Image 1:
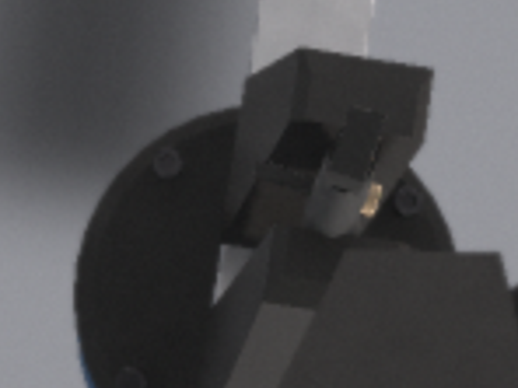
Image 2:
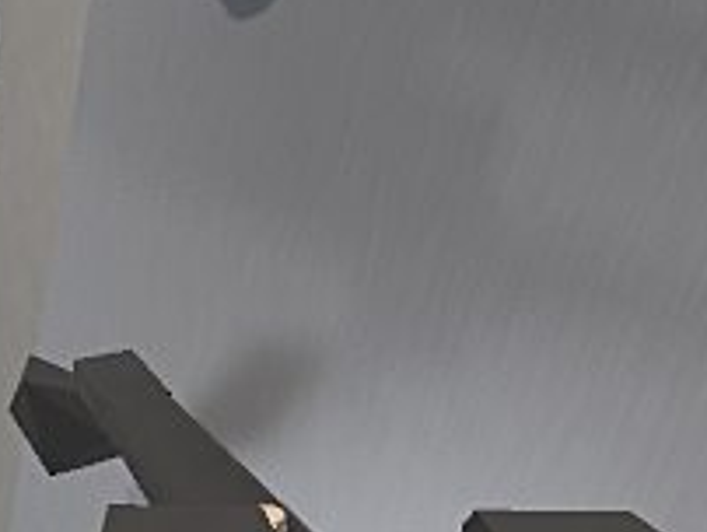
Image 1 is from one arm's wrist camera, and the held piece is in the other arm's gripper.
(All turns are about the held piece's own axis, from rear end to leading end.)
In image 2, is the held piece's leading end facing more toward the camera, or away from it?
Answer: away

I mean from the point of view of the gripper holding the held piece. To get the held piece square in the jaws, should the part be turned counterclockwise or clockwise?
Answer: clockwise
